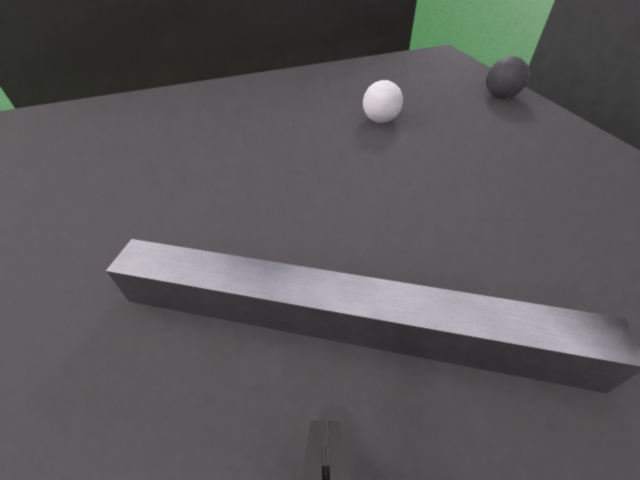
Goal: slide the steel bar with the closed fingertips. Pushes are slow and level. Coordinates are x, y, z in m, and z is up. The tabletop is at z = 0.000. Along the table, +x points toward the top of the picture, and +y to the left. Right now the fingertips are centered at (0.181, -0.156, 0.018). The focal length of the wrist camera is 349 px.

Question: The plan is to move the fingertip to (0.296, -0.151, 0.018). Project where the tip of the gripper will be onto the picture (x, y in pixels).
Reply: (315, 234)

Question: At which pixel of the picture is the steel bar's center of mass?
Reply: (346, 308)

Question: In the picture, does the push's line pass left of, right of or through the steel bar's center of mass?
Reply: Left of it

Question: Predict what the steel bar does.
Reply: It slides, and turns clockwise by about 25° (seen from above).

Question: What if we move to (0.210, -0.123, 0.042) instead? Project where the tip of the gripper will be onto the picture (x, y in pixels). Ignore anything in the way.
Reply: (248, 337)

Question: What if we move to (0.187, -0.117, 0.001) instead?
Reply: (242, 424)
